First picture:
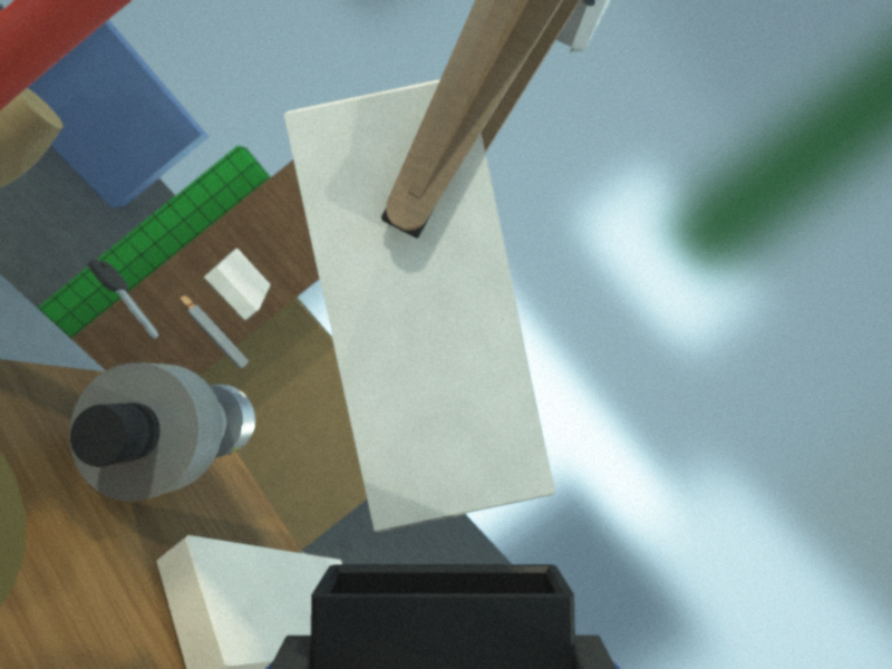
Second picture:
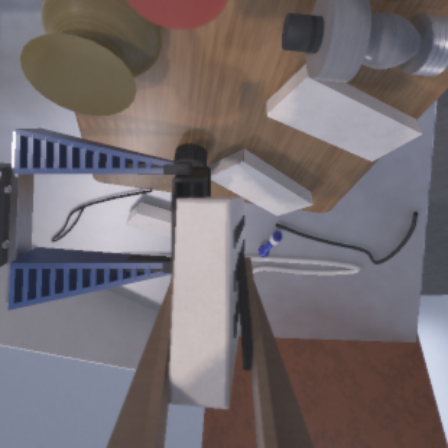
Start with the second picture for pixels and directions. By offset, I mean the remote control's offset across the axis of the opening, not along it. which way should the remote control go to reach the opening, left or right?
left
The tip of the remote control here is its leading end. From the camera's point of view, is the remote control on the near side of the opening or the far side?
The far side.
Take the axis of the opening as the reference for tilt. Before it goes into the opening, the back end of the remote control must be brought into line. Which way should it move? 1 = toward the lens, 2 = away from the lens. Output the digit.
2
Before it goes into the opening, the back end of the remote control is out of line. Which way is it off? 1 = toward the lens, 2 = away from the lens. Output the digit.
1
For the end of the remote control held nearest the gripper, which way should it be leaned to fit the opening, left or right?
right
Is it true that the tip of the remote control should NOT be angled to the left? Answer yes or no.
no
